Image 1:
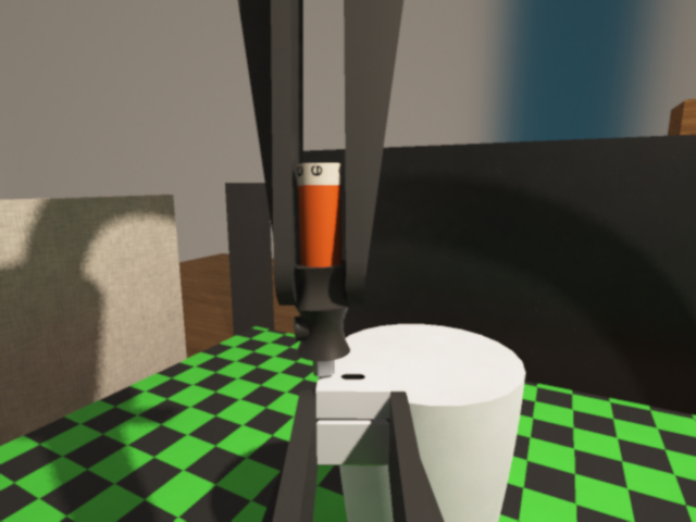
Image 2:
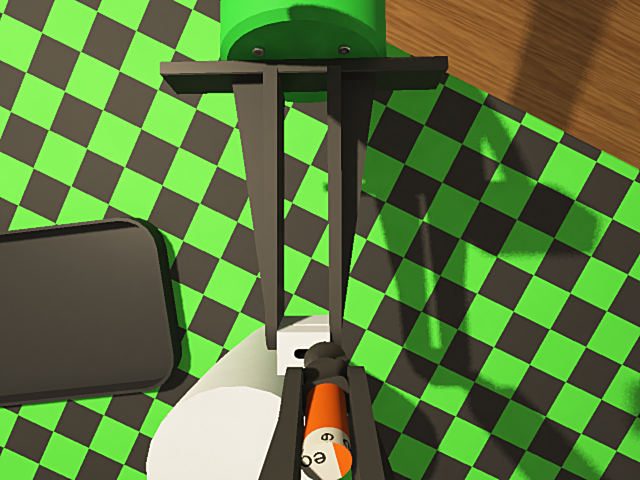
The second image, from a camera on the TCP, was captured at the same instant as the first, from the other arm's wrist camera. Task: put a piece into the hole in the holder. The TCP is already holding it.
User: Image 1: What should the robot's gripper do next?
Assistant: Turn the piece 14° clockwise, as seen from its back end. Move the piece 8.4 mm right. Then push it straight in.

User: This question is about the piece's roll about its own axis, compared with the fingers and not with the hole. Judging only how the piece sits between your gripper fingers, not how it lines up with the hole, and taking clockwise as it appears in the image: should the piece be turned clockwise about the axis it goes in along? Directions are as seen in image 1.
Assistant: Yes

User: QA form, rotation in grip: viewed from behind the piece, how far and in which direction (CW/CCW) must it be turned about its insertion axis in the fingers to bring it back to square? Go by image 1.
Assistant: 14° CW

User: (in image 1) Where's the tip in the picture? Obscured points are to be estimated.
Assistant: (324, 373)

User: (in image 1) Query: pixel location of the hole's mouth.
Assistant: (353, 376)

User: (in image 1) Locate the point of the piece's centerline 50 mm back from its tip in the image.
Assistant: (319, 199)

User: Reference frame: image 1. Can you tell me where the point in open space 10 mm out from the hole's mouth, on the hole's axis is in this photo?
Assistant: (353, 344)

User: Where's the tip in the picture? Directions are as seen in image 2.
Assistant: (325, 354)

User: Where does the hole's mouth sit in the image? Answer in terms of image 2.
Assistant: (303, 353)

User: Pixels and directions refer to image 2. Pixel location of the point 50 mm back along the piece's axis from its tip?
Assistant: (326, 436)

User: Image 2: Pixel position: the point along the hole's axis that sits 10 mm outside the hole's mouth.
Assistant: (301, 364)

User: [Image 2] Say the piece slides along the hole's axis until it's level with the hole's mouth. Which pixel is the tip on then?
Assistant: (325, 352)

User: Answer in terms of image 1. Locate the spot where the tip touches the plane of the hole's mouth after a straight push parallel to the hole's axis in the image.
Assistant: (324, 377)

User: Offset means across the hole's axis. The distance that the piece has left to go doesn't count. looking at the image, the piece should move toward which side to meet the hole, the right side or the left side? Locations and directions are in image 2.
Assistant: the left side

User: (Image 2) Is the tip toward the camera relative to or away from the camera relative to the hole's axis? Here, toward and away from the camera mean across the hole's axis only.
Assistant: Toward
